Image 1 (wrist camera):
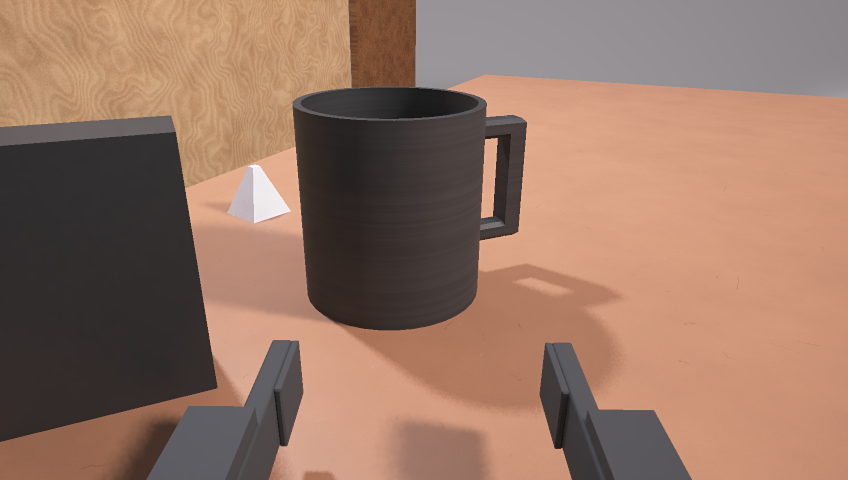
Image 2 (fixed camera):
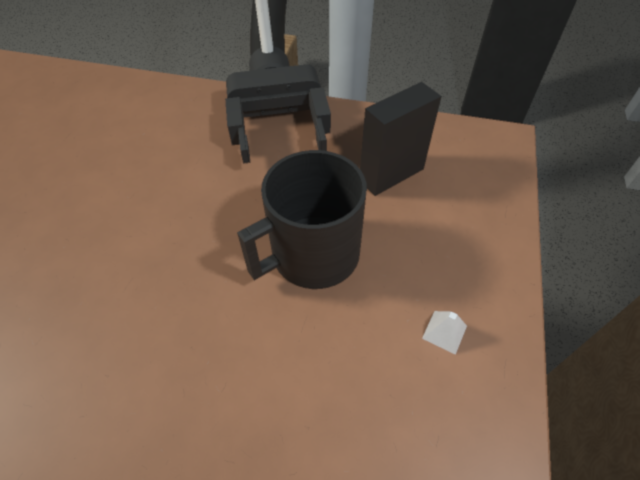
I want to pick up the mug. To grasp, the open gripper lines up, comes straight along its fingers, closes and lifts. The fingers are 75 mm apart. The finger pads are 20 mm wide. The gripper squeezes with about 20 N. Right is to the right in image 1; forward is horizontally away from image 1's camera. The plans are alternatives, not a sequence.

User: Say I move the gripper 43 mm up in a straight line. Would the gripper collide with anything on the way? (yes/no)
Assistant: no

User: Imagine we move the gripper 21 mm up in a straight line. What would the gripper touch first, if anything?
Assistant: Nothing
